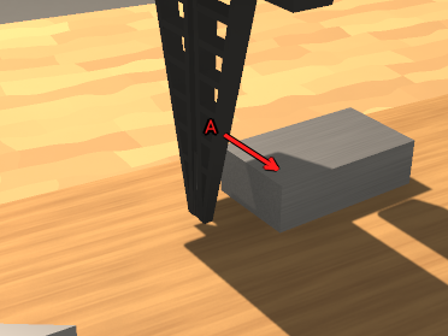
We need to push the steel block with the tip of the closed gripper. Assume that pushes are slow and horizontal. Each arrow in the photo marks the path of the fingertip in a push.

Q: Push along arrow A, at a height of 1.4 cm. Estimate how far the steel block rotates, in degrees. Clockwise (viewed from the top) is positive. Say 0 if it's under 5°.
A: -25

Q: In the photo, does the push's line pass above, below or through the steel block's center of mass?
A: Below it

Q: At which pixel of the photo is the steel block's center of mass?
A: (318, 165)

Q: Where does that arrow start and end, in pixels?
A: From (225, 135) to (276, 168)
